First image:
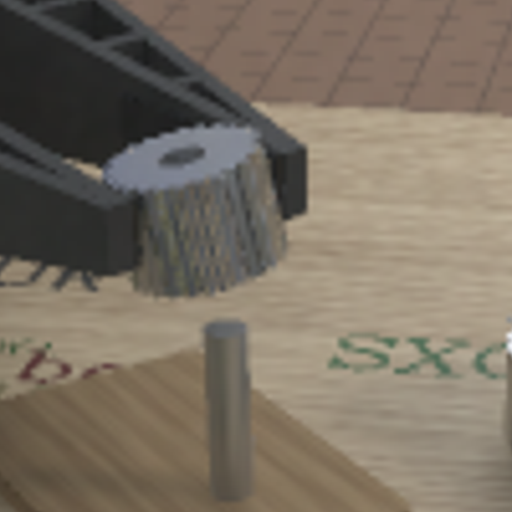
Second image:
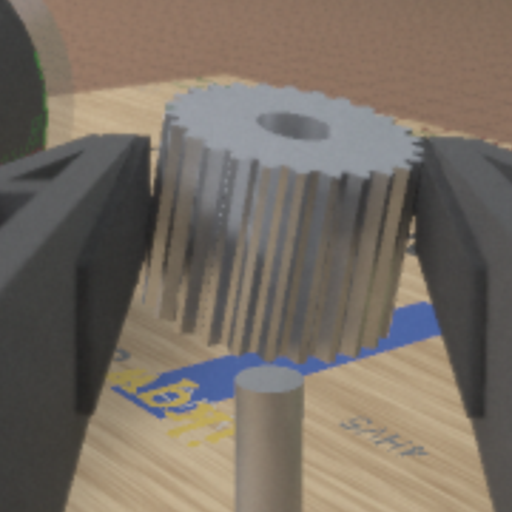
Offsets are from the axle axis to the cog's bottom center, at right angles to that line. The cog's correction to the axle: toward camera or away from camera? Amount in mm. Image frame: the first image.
Toward camera, 3.1 mm.
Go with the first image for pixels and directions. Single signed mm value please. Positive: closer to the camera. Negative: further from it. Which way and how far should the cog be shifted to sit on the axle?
3.1
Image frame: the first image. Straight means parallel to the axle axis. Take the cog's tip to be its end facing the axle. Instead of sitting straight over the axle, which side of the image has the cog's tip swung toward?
Right
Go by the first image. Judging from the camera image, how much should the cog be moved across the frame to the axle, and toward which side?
1.8 mm toward the right
